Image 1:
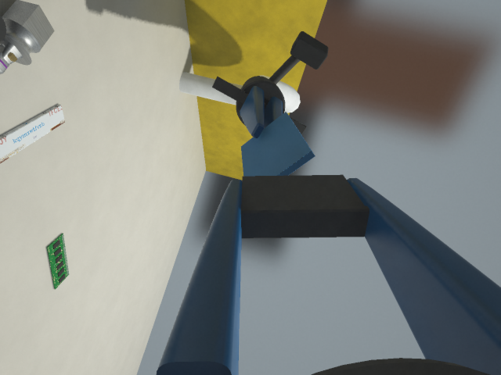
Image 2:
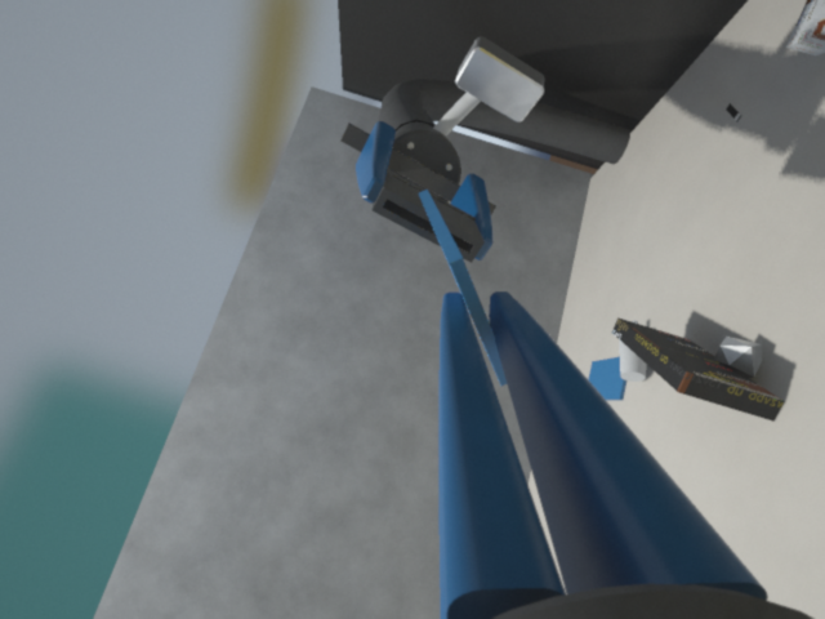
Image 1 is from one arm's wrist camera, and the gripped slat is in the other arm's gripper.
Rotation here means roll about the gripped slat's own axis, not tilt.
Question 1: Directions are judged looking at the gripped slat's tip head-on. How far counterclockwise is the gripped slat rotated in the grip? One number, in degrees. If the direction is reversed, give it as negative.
-23
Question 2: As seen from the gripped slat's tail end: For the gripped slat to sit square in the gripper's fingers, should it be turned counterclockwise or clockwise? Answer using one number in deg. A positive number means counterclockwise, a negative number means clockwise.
-23
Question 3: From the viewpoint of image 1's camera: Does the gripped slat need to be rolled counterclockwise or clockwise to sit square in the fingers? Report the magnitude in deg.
Counterclockwise, 23°
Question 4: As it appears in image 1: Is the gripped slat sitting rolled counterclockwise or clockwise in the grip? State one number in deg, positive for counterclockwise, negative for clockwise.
-23
